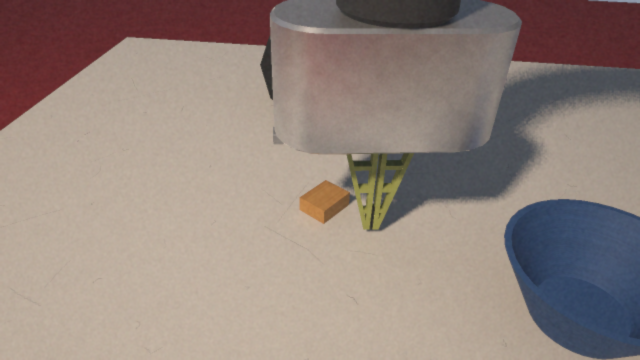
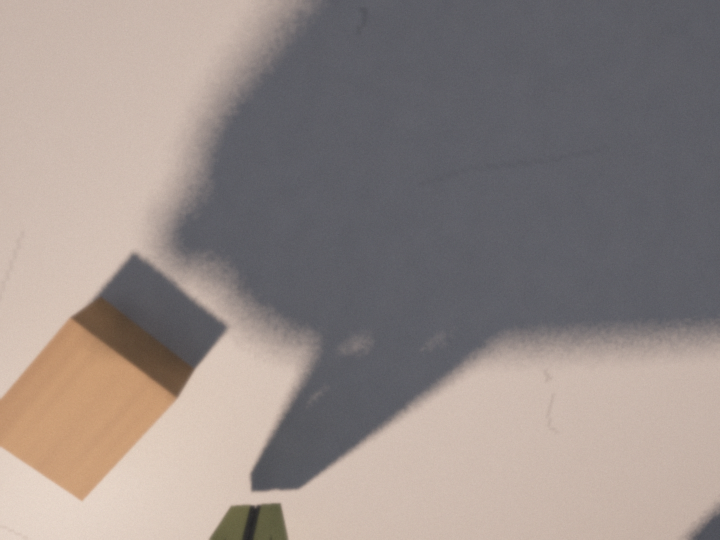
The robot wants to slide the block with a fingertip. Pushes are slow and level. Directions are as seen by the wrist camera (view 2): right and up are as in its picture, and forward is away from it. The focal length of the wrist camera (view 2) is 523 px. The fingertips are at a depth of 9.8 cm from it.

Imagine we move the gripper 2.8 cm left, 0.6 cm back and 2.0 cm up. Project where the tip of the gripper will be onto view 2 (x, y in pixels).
[92, 417]

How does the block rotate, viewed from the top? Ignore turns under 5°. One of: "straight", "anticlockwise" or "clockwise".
clockwise
